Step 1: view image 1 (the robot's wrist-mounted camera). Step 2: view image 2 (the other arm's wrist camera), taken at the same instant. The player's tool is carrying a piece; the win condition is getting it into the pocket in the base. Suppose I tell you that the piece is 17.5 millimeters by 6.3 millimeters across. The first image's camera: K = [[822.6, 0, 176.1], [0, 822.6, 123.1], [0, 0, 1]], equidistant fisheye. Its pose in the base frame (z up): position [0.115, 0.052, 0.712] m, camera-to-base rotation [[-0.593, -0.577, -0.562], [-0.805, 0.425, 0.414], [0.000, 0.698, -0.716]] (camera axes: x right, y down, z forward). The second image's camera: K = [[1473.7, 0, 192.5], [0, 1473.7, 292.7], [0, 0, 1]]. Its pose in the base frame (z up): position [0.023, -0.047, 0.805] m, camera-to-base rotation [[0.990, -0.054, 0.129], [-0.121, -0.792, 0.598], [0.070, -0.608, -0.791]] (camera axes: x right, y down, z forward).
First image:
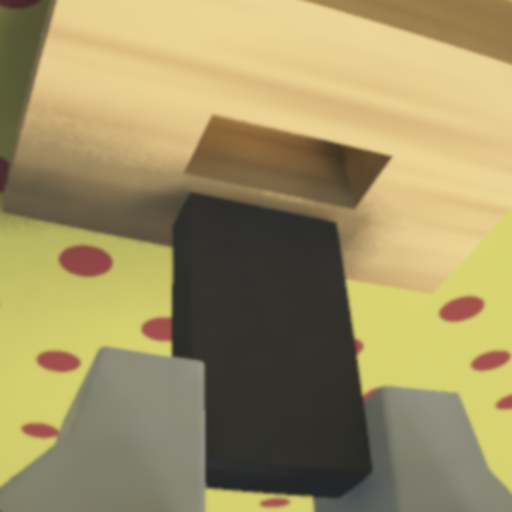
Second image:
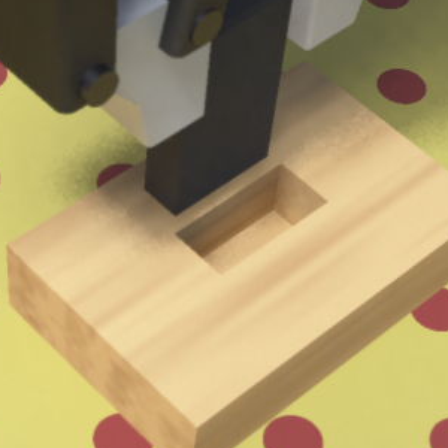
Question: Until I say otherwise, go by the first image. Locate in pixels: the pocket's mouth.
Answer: (289, 164)
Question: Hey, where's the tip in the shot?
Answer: (254, 219)
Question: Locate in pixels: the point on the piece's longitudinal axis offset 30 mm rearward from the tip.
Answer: (272, 470)
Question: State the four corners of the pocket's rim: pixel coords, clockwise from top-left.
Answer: (212, 112), (393, 156), (354, 209), (183, 173)
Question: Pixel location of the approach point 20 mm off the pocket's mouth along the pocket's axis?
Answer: (308, 327)
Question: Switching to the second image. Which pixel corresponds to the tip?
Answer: (206, 176)
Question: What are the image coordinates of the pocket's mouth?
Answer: (252, 217)
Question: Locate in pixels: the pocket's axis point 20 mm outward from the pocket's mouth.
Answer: (268, 114)
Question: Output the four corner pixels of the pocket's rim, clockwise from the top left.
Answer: (174, 234), (281, 163), (328, 201), (221, 275)
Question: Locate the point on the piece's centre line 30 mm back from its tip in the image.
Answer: (225, 12)
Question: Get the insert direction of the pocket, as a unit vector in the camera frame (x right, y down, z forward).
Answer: [-0.07, 0.61, 0.79]
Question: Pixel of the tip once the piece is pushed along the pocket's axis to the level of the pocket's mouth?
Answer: (206, 177)
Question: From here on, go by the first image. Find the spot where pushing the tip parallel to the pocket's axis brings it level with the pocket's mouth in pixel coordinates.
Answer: (254, 218)
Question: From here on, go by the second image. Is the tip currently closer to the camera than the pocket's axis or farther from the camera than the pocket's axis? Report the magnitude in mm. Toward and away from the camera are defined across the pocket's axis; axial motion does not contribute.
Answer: Farther, 6.3 mm
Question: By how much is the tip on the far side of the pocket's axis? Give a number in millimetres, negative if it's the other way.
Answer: 6.3
